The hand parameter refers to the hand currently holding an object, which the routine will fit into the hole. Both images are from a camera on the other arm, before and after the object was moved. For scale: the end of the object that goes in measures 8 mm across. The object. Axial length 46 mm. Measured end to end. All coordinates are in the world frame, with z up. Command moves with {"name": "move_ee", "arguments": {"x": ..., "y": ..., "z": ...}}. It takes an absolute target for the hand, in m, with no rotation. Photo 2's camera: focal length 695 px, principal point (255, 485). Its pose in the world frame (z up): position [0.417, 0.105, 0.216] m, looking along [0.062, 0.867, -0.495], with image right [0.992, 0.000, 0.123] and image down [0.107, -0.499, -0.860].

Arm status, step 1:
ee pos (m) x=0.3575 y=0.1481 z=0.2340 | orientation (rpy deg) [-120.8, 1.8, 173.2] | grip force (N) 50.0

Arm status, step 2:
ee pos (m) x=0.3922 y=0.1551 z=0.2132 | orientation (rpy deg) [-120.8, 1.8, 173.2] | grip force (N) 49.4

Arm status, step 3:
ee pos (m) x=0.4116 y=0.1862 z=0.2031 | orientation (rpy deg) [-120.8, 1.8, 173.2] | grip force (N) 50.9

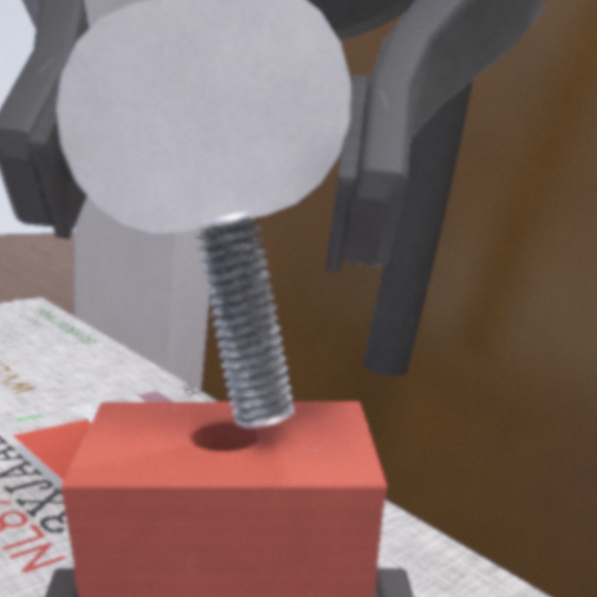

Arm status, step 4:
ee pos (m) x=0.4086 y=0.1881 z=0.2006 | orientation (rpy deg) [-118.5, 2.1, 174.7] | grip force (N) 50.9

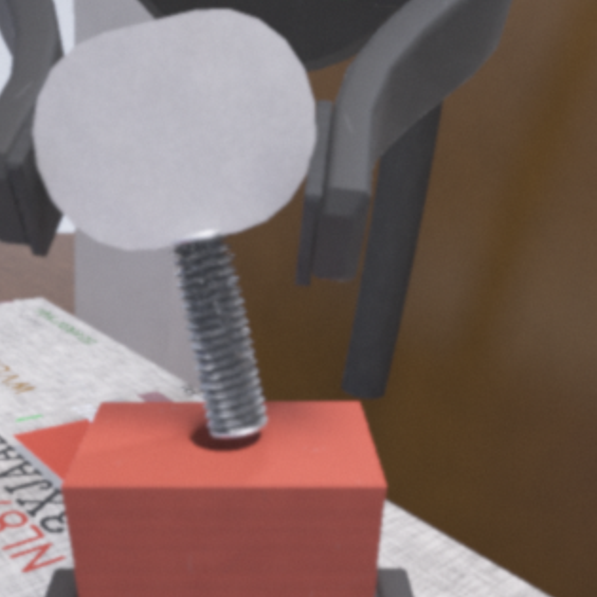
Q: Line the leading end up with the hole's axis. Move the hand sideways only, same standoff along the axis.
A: {"name": "move_ee", "arguments": {"x": 0.4067, "y": 0.1884, "z": 0.2004}}
